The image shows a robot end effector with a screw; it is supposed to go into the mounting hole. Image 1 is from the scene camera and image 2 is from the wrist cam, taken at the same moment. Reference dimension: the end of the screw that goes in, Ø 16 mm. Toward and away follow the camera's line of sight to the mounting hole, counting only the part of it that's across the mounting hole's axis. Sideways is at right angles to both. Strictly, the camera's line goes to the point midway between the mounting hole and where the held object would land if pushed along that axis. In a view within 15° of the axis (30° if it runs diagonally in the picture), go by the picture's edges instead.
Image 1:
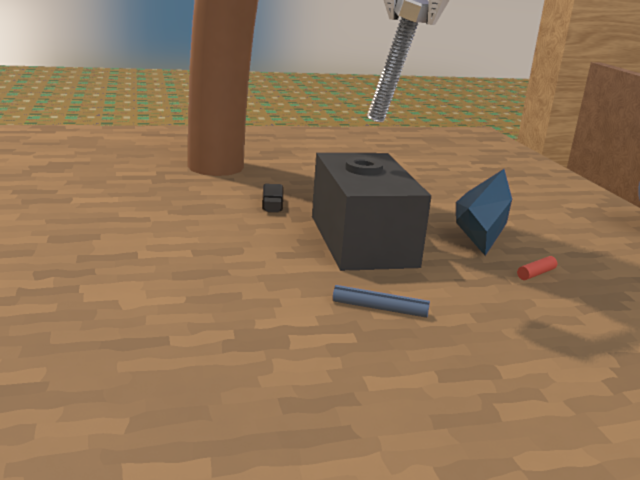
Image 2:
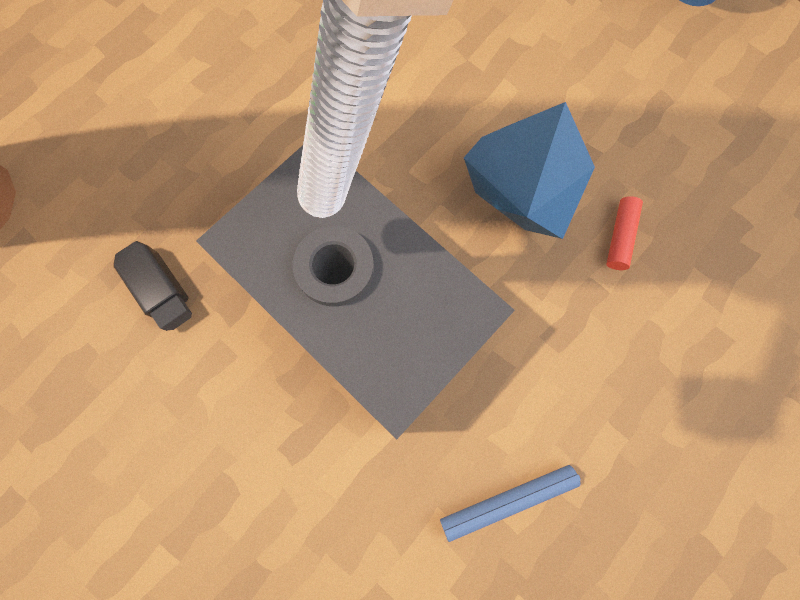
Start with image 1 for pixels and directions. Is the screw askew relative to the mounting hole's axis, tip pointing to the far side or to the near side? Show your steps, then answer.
If it were straight, the screw would be seen about 77° from end-on
It's seen about 70° from end-on
Its top leans 77 - 70 = 7° to the near side, so its tip points to the far side
Answer: far side

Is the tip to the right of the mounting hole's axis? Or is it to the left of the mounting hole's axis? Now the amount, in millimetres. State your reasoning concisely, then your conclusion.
Tip at (375, 118), mounting hole at (364, 162)
Gap along the axis ≈ 37.4 mm
Pushed straight in, it lands at (371, 159)
Its miss has a component of 6.4 px right
Scale that way ≈ 1.14 px/mm
Offset = 6.4 / 1.14 = 5.6 mm
Answer: right, 5.6 mm

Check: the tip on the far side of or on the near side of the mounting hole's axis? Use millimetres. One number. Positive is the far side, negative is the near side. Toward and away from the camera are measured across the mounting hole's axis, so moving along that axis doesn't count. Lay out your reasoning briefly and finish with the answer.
Image 1: tip at (375, 118), mounting hole at (364, 162)
Image 2: tip at (320, 196), mounting hole at (332, 263)
Let g be the gap along the axis, d the offset away from image 1's camera, and s the offset to the right in image 1
s ≈ 5.6 mm
In image 1 it looks 38.5 mm out along the axis: 0.96 g + 0.29 d = 38.5
In image 2 it looks 22.1 mm out along the axis: 0.34 g + 0.94 d + 0.1 s = 22.1
Solving: g = 37.3 mm, d = 9.4 mm
Answer: +9.4
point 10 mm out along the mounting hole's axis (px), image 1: (365, 151)
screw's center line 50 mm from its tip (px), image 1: (394, 63)
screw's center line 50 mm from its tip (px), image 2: (343, 104)
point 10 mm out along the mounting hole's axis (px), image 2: (329, 255)
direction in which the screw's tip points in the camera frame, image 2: [-0.25, 0.22, 0.94]
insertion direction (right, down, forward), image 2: [0.00, 0.23, 0.97]
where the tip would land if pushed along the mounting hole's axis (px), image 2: (334, 237)

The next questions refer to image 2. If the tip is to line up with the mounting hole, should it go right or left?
left

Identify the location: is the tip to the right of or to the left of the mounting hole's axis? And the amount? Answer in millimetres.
right, 4.2 mm

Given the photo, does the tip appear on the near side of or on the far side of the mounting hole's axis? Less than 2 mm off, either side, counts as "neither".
far side

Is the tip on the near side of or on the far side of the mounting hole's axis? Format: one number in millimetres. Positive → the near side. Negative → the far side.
-10.2
